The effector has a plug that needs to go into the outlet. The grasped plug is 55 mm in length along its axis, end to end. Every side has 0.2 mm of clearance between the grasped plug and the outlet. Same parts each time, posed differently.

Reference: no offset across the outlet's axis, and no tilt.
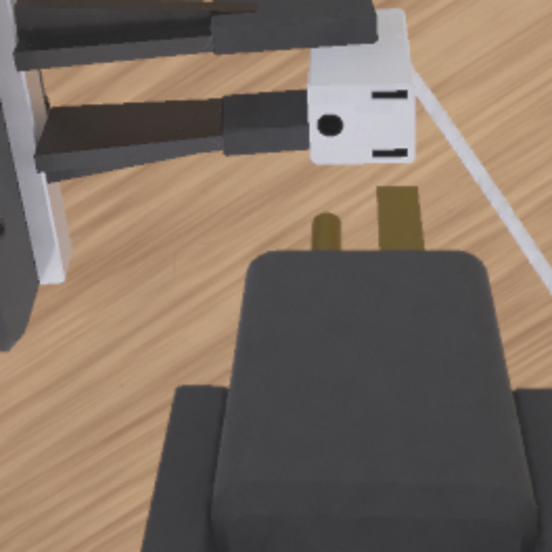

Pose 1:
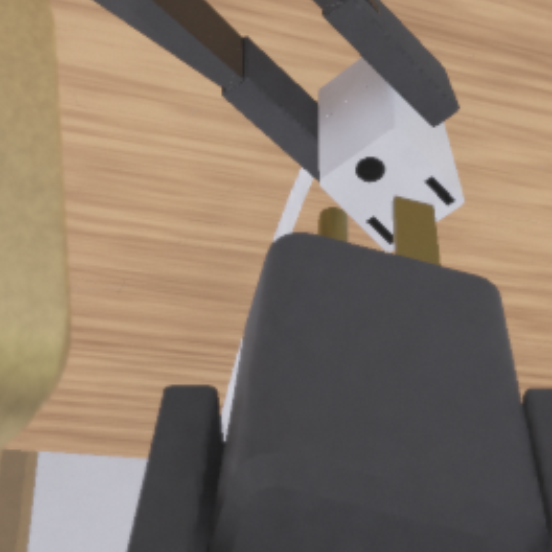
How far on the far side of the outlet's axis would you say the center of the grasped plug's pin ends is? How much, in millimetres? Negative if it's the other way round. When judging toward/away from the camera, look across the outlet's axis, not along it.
-2.7
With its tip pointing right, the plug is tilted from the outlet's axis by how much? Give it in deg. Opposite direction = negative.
3
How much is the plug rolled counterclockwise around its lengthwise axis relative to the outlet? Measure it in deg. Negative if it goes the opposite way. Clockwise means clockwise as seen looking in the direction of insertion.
35
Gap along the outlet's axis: 12.0 mm

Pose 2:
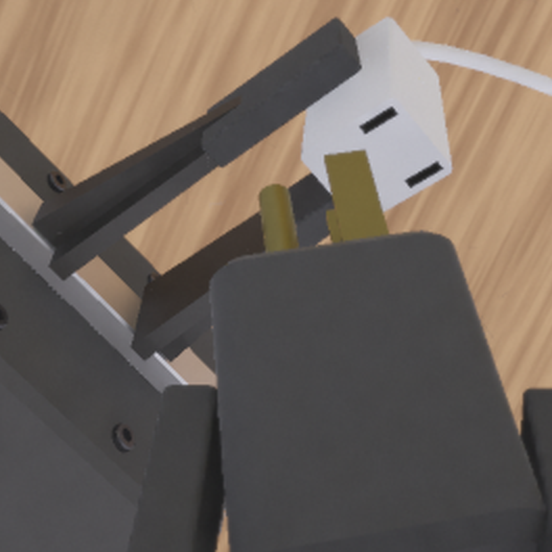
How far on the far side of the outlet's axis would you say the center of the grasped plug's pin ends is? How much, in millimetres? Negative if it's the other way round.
-3.1
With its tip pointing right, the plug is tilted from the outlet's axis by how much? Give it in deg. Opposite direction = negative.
-13
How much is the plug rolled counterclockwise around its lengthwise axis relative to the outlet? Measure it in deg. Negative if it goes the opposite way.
-35
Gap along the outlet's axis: 12.0 mm

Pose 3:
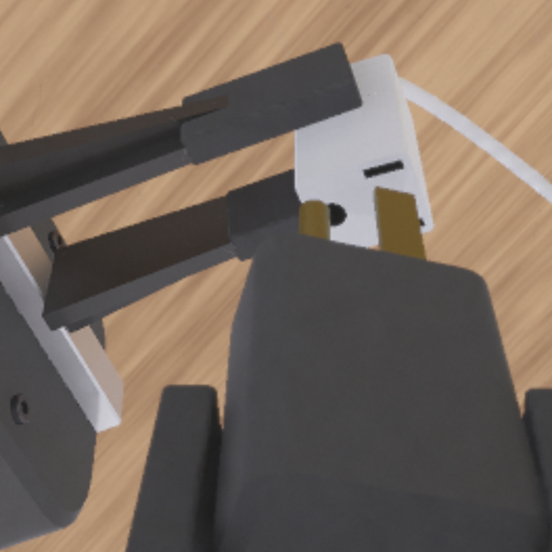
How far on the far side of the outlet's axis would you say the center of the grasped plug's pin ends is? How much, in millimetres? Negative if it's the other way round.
-4.8
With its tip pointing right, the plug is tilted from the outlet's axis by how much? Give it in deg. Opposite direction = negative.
0
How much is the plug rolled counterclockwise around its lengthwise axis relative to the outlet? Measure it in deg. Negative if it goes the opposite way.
-34
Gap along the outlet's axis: 7.9 mm
